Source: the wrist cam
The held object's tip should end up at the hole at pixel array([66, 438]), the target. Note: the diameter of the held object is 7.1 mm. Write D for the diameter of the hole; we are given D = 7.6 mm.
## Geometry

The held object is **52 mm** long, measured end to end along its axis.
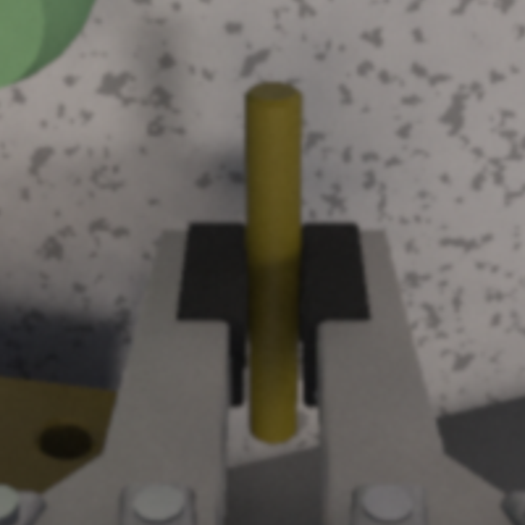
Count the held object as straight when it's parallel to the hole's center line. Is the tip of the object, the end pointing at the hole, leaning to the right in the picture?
Yes
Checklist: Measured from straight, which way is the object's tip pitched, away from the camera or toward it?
The tip is pitched 2° toward the camera.
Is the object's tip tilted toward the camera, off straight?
Yes.
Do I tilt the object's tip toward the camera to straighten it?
No.
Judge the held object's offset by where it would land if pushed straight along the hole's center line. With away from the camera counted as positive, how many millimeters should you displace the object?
-3.8 mm
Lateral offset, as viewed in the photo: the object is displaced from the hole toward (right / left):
Right
